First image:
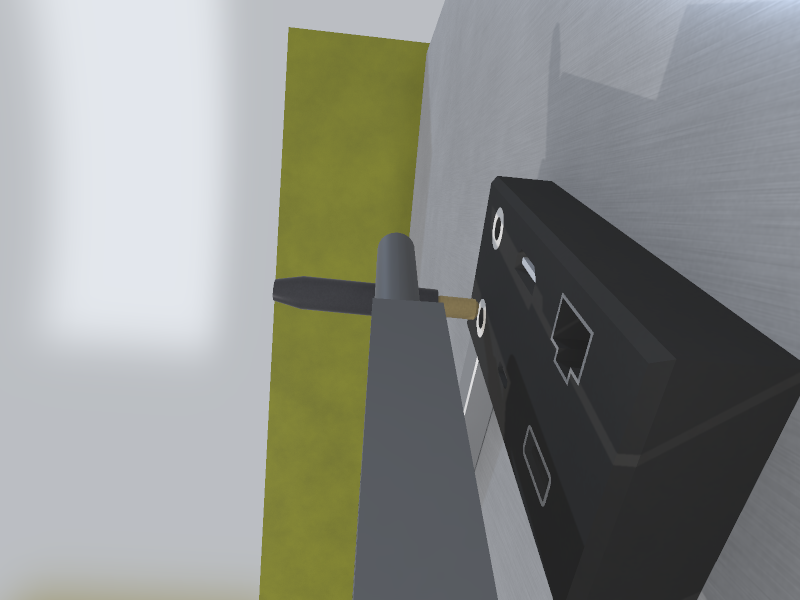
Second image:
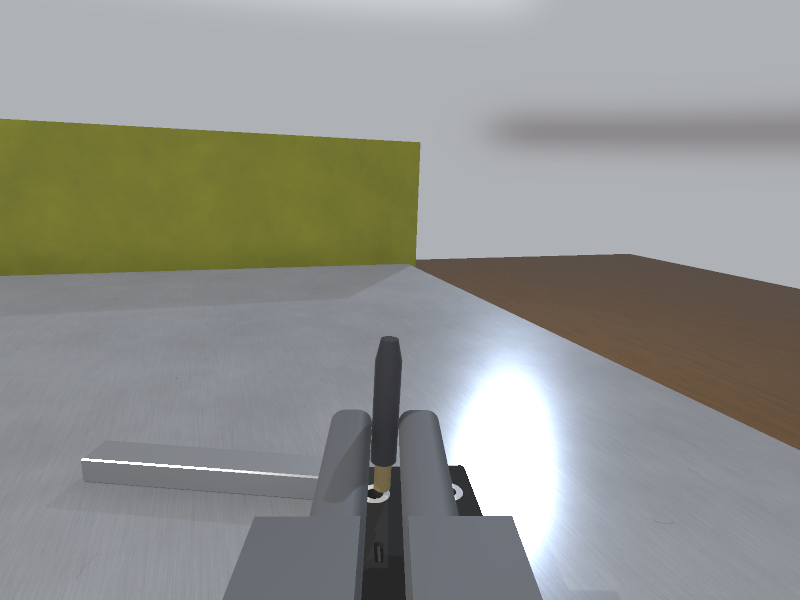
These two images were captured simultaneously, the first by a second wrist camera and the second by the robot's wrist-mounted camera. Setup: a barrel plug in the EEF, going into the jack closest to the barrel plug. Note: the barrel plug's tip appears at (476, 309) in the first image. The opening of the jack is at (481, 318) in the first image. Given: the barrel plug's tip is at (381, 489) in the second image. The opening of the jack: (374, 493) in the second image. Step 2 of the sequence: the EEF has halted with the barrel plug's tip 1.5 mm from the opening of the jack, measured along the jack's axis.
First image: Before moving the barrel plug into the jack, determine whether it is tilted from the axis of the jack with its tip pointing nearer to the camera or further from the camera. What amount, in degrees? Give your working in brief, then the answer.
If it were straight, the barrel plug would be seen about 78° from end-on
It's seen about 77° from end-on
Its rear end leans 78 - 77 = 1° nearer to the camera, so its tip points further from the camera
Answer: Further, 1°
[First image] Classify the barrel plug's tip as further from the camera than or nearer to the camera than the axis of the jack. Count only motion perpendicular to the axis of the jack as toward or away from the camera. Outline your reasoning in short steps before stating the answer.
The first image: tip at (476, 309), jack at (481, 318)
The second image: tip at (381, 489), jack at (374, 493)
Let g be the gap along the axis, d the offset away from the first image's camera, and s the offset downward in the first image
s ≈ -2.1 mm
In the first image it looks 1.3 mm out along the axis: 0.98 g + 0.22 d = 1.3
In the second image it looks 2.3 mm across the axis (right is positive): -0.48 d - 0.88 s = 2.3
Solving: g = 1.5 mm, d = -0.9 mm
Answer: Nearer
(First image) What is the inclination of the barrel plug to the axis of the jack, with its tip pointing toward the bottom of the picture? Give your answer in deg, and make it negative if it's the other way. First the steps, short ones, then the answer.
Tip at (476, 309)
50 mm back along its center line: (284, 290)
If it were straight, that would be at (284, 294)
The difference has a component of 3.3 px toward the top of the picture
At about 3.92 px/mm, that's 3.3 / 3.92 = 0.8 mm
Its rear end leans asin(0.8 / 50) = 1° that way, so its tip points toward the bottom of the picture
Answer: 1
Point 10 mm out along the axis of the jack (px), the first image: (443, 315)
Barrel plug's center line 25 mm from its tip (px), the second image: (385, 420)
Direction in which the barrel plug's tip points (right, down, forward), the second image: [-0.06, 0.97, 0.24]
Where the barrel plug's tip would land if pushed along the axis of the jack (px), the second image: (381, 493)
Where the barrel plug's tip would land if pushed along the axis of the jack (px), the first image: (482, 310)
